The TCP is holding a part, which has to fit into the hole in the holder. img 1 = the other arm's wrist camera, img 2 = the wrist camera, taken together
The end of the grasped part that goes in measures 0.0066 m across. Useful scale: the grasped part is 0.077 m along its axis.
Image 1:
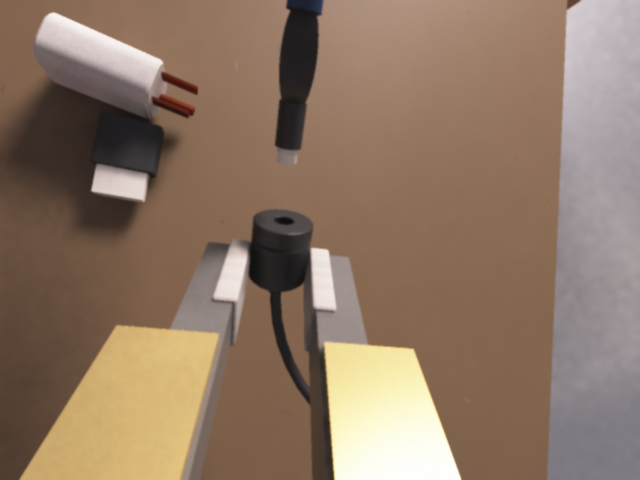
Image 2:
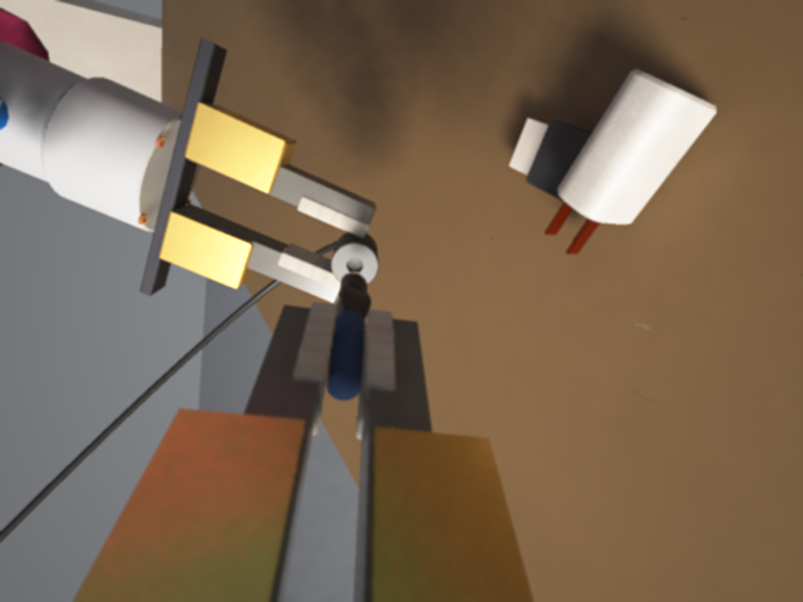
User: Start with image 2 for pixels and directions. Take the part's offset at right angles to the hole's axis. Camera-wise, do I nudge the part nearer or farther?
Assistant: farther
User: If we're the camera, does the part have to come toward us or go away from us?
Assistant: away from us
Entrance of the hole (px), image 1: [283, 220]
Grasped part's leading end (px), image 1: [286, 162]
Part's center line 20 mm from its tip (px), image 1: [293, 96]
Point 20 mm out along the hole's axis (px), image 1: [290, 164]
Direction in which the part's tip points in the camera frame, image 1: [-0.16, 0.89, 0.43]
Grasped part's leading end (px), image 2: [354, 278]
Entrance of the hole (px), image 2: [354, 265]
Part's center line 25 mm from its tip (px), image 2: [352, 303]
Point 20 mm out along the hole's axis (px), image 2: [353, 281]
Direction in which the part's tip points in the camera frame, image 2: [-0.06, -0.39, 0.92]
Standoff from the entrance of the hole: 20 mm
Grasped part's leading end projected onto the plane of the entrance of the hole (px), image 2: [356, 263]
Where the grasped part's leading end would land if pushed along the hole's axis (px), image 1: [279, 219]
